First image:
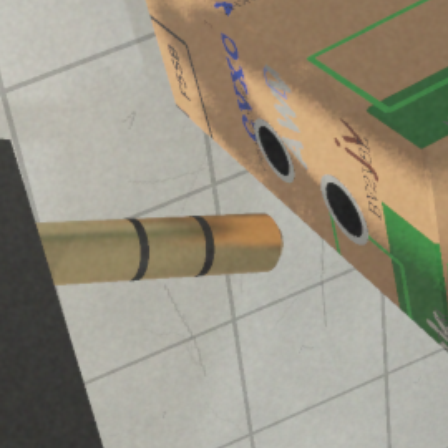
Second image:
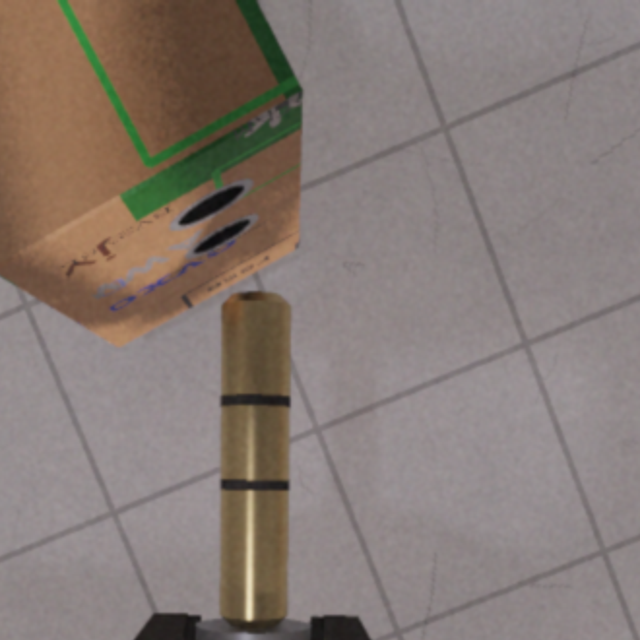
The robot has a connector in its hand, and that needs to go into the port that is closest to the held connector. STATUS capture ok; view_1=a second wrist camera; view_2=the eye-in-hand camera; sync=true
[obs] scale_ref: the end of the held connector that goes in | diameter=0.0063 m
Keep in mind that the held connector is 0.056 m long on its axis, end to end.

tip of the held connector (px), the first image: (270, 242)
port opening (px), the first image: (344, 209)
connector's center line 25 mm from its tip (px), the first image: (57, 253)
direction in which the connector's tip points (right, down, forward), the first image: [0.94, -0.02, 0.35]
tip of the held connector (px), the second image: (256, 295)
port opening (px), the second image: (211, 205)
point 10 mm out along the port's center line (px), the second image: (264, 306)
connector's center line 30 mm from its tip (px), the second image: (253, 624)
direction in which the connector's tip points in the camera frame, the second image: [0.01, -0.99, -0.11]
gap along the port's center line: 8.7 mm
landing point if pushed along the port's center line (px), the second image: (210, 207)
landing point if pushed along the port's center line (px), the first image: (340, 205)
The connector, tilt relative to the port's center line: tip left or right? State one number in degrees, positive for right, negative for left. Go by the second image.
28.9
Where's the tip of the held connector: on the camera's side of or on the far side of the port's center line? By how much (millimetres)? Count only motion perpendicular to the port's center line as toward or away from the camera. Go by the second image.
far side, 0.6 mm
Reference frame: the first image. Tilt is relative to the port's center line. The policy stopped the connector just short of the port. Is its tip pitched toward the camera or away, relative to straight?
Its tip is pitched away from the camera.
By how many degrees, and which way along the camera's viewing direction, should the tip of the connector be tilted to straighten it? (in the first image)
21.3° toward the camera
